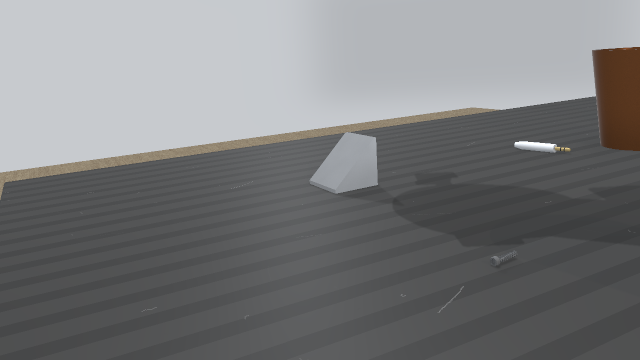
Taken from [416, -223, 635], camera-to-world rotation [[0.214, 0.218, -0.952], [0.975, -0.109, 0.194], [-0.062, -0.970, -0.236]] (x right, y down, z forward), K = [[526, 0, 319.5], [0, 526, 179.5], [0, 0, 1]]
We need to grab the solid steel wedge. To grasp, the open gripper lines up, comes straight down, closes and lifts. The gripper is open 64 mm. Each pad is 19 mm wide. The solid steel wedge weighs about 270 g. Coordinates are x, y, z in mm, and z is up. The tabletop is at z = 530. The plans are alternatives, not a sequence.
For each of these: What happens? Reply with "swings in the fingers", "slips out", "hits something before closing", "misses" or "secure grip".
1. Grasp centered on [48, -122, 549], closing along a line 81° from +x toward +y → misses
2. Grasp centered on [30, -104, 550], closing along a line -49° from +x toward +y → swings in the fingers
